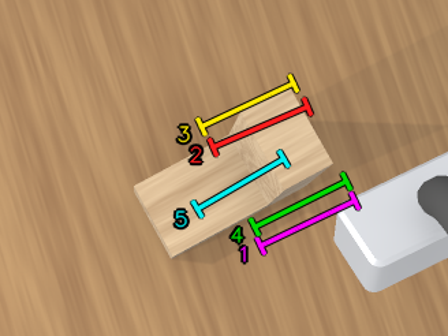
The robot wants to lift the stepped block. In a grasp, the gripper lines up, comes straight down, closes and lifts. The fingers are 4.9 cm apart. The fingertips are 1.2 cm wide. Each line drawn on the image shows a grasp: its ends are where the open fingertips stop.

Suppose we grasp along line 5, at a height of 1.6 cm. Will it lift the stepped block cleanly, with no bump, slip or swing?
No.
